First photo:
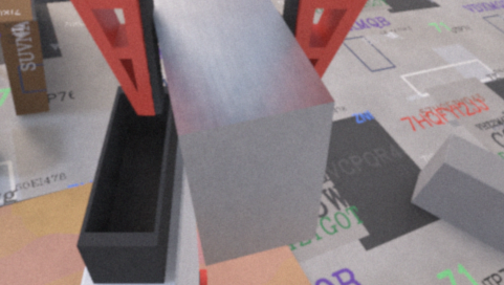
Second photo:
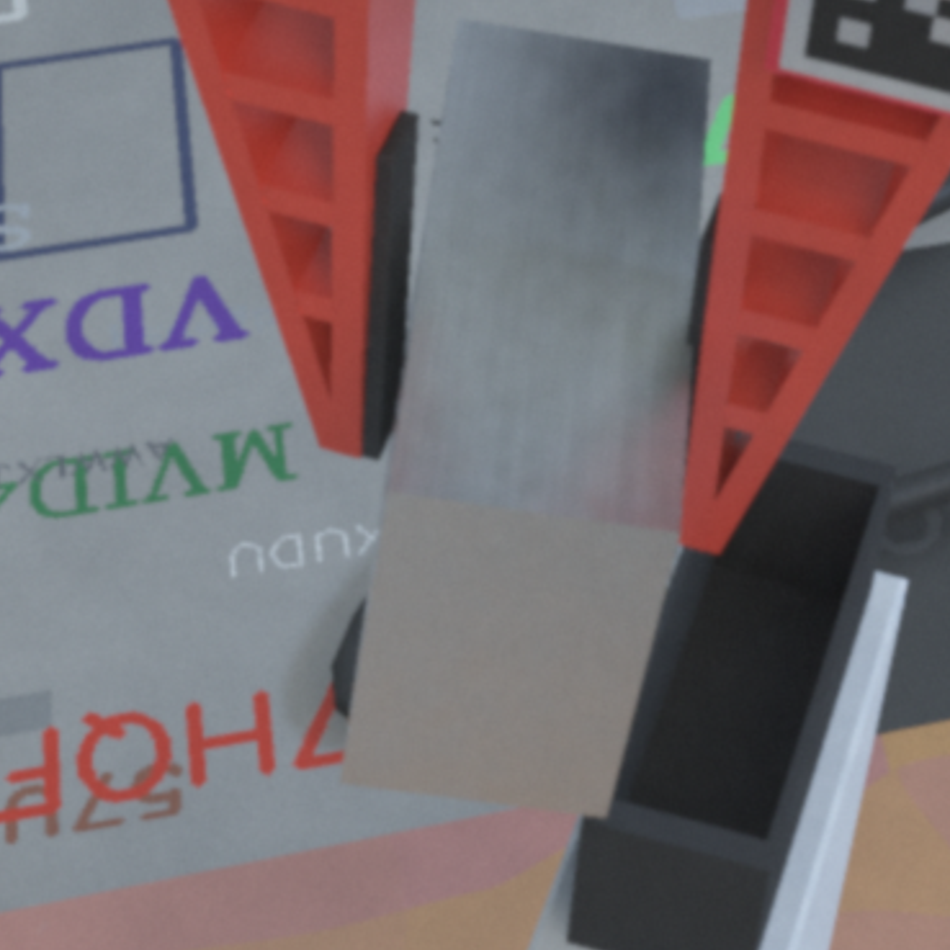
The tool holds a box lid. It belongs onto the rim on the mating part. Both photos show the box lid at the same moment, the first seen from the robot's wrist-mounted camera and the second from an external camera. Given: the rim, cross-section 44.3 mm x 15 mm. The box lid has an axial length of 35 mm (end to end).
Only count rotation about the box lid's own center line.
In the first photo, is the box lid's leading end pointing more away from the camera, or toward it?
away

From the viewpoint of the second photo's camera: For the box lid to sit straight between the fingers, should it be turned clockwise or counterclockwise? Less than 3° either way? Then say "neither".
clockwise
